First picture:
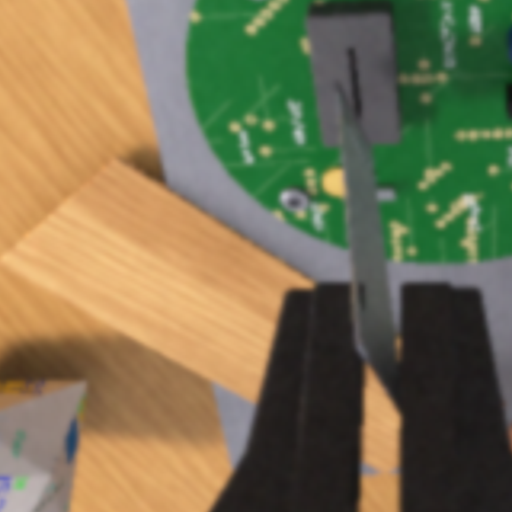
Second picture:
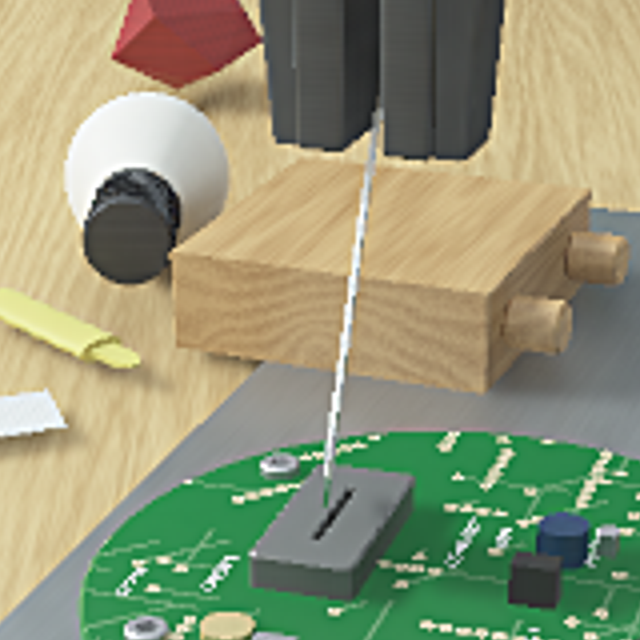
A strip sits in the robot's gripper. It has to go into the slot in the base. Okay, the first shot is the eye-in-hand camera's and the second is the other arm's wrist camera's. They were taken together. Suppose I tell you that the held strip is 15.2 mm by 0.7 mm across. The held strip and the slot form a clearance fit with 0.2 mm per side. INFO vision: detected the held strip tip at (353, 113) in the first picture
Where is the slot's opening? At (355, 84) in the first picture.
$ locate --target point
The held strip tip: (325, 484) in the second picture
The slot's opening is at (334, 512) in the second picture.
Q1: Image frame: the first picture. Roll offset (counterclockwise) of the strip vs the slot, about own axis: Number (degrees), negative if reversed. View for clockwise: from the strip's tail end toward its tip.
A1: +18
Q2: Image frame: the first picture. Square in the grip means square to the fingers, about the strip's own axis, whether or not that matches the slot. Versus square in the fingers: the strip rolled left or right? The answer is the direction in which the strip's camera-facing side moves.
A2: left
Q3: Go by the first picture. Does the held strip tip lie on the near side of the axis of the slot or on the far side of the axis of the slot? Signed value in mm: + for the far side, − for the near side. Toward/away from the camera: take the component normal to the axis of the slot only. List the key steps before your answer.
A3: The first picture: tip at (353, 113), slot at (355, 84)
The second picture: tip at (325, 484), slot at (334, 512)
Let g be the gap along the axis, d the offset away from the first picture's camera, and s the offset to the right in the first picture
s ≈ 0.0 mm
In the first picture it looks 5.1 mm out along the axis: 0.61 g + 0.79 d = 5.1
In the second picture it looks 3.8 mm out along the axis: 0.89 g - 0.4 d - 0.21 s = 3.8
Solving: g = 5.3 mm, d = 2.3 mm
Answer: +2.3
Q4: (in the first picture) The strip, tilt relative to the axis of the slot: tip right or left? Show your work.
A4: Tip at (353, 113)
50 mm back along its center line: (376, 328)
If it were straight, that would be at (335, 359)
The difference has a component of 38.5 px right
At about 7.76 px/mm, that's 38.5 / 7.76 = 5.0 mm
Its tail end leans asin(5.0 / 50) = 6° that way, so its tip points left
Answer: left
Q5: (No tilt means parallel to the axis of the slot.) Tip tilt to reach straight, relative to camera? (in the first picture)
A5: 7° toward the camera.
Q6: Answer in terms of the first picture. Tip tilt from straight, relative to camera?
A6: 7° away from the camera.
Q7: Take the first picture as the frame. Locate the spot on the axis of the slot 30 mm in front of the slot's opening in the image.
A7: (346, 206)
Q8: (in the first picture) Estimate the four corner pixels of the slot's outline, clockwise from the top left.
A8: (348, 48), (355, 48), (362, 118), (356, 118)
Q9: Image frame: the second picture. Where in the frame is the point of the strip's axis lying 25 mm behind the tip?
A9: (350, 306)
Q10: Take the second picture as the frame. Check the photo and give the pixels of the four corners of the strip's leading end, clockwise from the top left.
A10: (324, 462), (329, 463), (327, 507), (322, 506)
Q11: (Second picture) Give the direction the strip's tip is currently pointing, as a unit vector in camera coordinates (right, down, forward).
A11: [-0.11, 0.88, 0.47]
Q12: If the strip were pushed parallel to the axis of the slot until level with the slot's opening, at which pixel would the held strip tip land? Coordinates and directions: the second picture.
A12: (326, 519)
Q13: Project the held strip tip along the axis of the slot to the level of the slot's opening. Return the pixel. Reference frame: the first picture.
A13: (354, 94)
